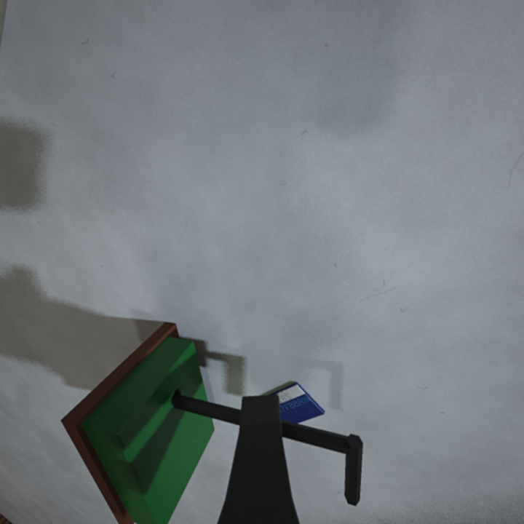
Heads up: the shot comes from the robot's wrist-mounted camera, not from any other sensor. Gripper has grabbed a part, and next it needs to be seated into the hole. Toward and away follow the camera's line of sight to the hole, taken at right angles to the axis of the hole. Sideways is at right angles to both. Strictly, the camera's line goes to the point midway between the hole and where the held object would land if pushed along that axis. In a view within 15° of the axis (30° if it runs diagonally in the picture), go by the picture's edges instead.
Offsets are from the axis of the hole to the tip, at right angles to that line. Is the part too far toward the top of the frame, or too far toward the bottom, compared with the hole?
Too far toward the bottom

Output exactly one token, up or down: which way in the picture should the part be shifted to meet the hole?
up

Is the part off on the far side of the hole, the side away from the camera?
No

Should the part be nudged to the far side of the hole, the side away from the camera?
Yes

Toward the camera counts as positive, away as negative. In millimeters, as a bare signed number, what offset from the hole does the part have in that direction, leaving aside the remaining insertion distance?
2.4
